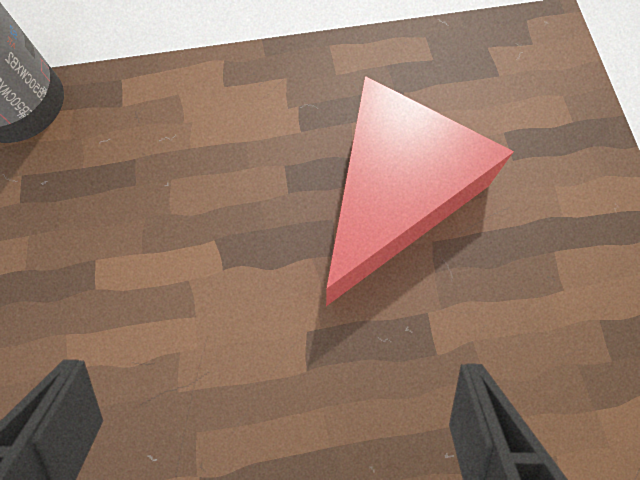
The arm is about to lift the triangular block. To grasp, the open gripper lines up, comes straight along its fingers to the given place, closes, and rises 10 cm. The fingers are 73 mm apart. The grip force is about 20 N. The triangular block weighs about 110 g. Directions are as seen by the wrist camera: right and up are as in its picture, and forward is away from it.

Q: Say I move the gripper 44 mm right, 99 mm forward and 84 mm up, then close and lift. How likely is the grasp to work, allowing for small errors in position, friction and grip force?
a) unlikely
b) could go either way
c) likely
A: a

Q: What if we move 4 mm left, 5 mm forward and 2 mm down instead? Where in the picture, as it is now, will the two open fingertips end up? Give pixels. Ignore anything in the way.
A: (87, 393) and (429, 397)
